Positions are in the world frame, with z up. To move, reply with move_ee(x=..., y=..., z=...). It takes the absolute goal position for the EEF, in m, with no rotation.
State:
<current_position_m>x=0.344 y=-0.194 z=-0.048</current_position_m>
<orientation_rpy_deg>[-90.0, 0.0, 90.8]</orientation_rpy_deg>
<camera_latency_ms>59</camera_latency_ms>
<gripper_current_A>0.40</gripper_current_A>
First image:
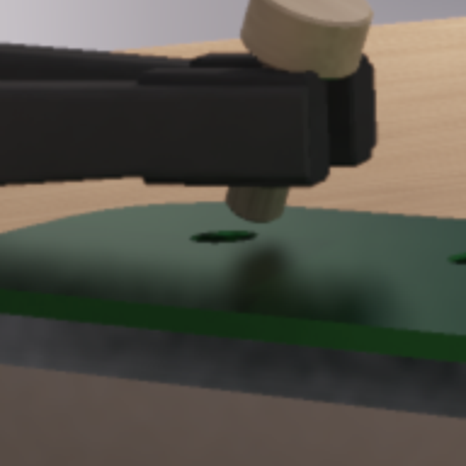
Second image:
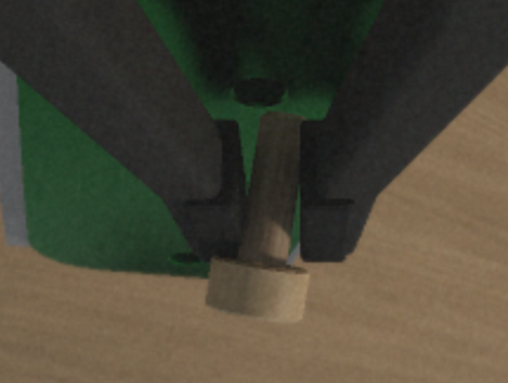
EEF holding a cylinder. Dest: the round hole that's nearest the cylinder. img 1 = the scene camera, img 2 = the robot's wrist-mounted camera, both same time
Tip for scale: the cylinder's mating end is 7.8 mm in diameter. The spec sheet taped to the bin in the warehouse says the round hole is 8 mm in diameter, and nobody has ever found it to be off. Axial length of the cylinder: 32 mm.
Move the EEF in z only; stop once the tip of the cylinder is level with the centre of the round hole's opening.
move_ee(x=0.344, y=-0.194, z=-0.051)
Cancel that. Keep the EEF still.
move_ee(x=0.344, y=-0.194, z=-0.048)
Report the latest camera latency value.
59 ms
